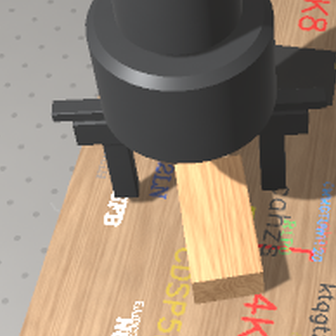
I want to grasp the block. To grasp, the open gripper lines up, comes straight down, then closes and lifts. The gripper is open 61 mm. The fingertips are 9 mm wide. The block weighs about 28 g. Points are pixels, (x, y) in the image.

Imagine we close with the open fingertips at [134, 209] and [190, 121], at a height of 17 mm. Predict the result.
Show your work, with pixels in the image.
Way in: clear.
Between the pads: nothing. They close 2 mm to the side of it.
Answer: The fingers miss it, and close on air.
